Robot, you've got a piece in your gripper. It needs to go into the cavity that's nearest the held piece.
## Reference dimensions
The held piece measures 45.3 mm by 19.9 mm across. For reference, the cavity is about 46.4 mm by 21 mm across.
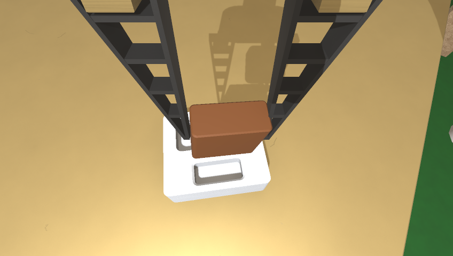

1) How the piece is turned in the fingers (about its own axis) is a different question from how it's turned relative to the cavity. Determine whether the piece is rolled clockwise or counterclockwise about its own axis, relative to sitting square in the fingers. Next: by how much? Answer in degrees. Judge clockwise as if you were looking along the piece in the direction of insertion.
Counterclockwise, 8°

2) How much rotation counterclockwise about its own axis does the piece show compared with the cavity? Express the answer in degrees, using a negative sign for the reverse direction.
1

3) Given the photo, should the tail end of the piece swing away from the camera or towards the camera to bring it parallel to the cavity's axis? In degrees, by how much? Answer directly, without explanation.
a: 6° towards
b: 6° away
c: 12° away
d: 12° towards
b

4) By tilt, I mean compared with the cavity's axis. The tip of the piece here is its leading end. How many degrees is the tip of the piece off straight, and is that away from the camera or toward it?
6°, away from the camera

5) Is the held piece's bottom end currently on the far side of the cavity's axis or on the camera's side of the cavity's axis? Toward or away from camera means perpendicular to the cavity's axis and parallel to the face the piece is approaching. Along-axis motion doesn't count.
Far side

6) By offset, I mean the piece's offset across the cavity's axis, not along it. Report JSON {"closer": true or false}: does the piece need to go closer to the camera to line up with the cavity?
{"closer": true}

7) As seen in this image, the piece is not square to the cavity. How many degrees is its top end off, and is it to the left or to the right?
7 degrees, to the right

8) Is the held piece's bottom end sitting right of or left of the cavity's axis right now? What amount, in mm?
Right, 4.9 mm

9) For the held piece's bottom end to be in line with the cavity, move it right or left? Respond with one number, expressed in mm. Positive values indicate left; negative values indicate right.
4.9
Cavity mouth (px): [218, 170]
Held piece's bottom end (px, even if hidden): [221, 143]
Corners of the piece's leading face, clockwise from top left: [191, 134], [248, 129], [252, 151], [193, 158]
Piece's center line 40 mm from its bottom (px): [230, 121]
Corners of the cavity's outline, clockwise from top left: [193, 162], [240, 156], [243, 177], [194, 184]
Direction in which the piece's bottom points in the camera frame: [-0.14, 0.38, 0.92]
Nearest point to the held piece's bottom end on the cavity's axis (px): [215, 146]
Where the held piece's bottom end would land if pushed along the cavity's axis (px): [223, 167]
